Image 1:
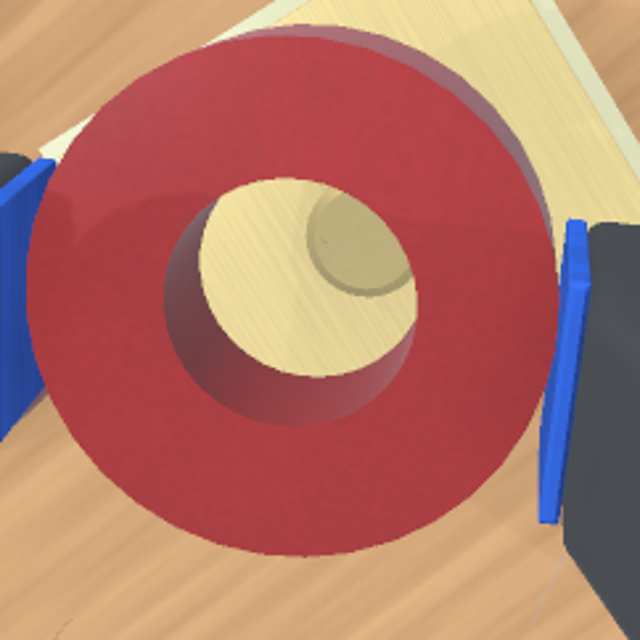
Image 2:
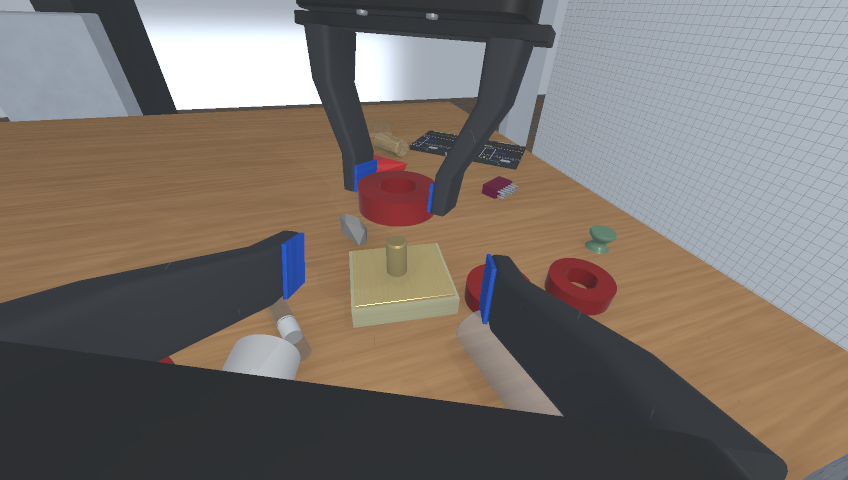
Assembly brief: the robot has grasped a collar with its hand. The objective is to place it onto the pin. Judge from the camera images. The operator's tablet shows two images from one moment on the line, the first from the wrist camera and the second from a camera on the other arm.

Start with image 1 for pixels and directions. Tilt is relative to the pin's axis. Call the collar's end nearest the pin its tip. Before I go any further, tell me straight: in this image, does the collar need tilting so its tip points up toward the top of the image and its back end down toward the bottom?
No
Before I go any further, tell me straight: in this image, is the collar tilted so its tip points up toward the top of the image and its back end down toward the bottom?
Yes
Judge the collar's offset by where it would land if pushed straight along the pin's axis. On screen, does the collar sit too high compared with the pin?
Yes
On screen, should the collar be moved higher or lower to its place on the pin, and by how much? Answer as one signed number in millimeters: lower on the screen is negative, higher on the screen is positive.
-2 mm
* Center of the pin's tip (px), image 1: (365, 238)
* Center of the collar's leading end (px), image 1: (313, 266)
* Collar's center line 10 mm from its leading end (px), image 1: (296, 293)
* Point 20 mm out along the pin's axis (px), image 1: (343, 273)
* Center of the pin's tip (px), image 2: (396, 240)
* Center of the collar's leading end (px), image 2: (397, 207)
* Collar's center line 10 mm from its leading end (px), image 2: (398, 191)
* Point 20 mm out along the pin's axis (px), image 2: (396, 214)
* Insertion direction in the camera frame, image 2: [-0.04, 0.81, 0.59]
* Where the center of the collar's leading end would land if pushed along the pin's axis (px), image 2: (398, 243)
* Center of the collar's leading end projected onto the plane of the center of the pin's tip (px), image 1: (348, 221)
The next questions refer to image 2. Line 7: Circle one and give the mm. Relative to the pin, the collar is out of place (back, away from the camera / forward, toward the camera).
Forward, toward the camera, 3 mm
